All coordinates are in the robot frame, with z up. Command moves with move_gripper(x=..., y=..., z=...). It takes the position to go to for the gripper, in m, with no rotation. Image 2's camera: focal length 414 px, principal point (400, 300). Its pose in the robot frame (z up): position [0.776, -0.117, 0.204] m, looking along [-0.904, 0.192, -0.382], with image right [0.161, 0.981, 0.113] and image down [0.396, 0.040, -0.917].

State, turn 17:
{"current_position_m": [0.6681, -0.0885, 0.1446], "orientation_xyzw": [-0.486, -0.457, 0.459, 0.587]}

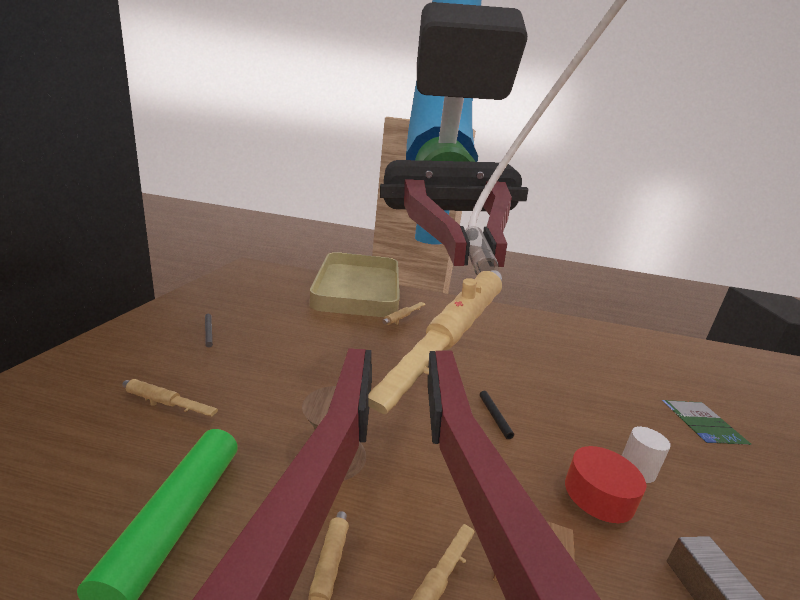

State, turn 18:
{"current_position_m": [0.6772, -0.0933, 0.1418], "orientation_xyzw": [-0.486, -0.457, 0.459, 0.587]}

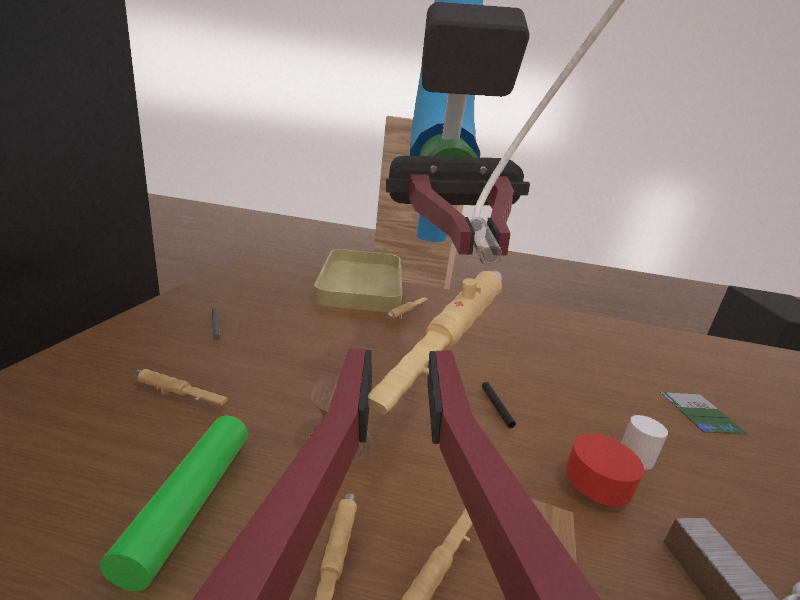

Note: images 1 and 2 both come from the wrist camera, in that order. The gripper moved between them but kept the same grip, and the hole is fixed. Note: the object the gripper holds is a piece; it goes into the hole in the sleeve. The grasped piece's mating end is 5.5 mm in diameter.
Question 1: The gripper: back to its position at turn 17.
move_gripper(x=0.6681, y=-0.0885, z=0.1446)
